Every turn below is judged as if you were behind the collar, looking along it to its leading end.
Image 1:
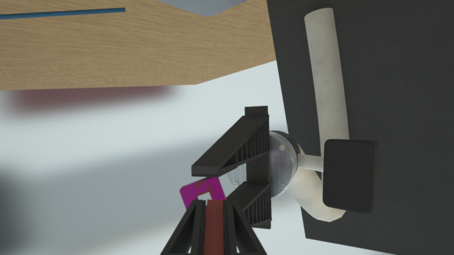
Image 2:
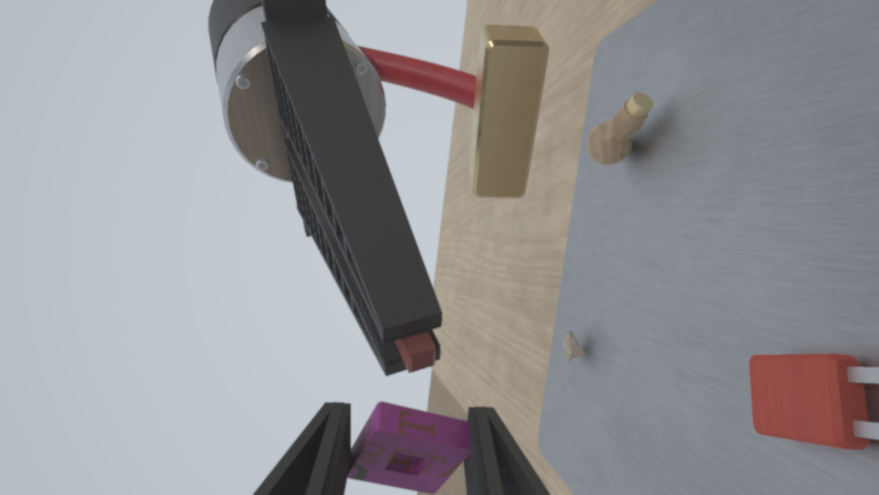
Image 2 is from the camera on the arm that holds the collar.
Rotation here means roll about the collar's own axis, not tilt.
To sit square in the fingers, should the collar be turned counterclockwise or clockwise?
counterclockwise
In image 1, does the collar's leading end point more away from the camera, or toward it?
toward
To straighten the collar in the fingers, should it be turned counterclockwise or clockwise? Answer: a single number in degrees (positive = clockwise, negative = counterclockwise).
-19
